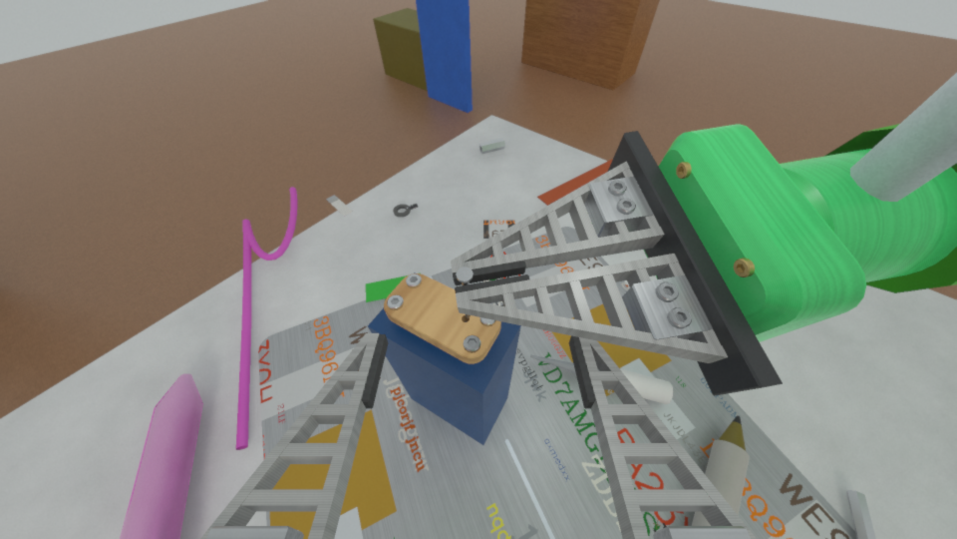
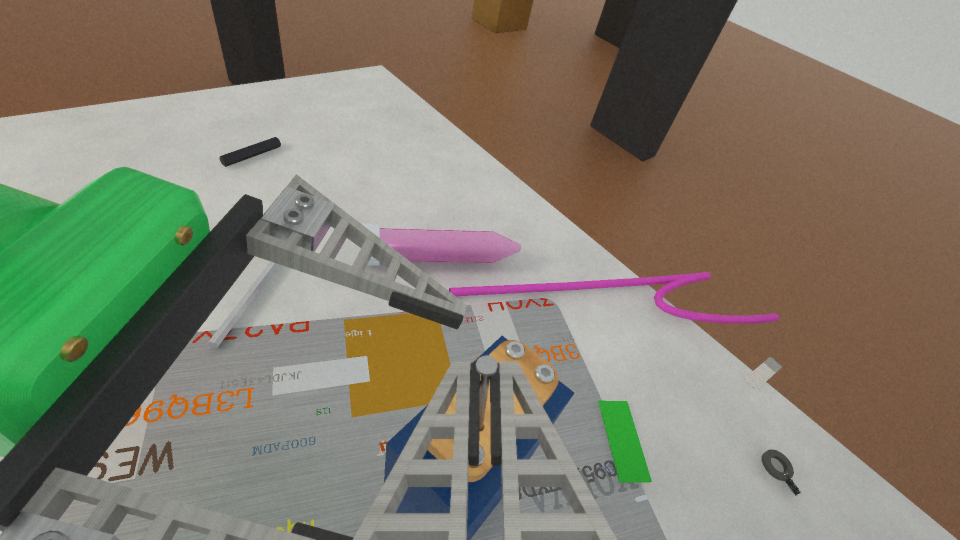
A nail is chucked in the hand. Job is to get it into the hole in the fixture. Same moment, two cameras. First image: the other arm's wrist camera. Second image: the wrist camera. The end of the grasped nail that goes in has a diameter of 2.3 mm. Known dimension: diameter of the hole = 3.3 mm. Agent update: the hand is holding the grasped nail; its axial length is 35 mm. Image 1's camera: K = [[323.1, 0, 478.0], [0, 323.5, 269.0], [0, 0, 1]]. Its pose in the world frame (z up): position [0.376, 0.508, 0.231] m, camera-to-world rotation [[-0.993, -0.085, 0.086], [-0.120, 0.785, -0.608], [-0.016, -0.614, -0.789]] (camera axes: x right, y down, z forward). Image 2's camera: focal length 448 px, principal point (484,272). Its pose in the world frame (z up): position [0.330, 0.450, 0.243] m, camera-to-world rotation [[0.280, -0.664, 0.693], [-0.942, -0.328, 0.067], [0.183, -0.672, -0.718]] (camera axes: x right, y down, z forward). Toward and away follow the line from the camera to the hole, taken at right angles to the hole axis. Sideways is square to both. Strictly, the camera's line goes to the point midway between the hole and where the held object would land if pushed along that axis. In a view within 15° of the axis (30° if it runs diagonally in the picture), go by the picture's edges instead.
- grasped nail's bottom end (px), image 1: (468,318)
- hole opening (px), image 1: (465,318)
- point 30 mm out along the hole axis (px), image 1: (461,273)
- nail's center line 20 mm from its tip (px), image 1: (466,295)
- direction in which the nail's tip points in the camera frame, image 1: [0.00, 0.51, 0.86]
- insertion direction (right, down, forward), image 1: [0.02, 0.61, 0.79]
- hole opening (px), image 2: (479,426)
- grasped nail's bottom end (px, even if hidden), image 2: (478,429)
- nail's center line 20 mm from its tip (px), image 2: (482,395)
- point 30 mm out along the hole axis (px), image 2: (500,374)
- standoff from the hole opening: 0.2 mm
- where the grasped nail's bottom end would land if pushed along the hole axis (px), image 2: (478,429)
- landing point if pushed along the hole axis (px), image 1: (468,318)
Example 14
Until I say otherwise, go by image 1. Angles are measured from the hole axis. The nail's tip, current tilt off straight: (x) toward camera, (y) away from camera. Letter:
y
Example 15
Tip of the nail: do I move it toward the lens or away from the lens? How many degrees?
Toward the lens, 6.9°
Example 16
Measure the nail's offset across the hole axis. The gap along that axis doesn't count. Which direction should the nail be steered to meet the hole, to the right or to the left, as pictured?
It should be steered to the left.
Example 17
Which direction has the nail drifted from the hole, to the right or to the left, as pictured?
It has drifted to the right.
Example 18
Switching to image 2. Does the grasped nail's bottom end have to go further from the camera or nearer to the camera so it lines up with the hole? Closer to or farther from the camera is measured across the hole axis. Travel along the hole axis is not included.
further
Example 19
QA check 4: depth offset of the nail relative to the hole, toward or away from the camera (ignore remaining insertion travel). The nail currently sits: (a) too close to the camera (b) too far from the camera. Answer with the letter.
a
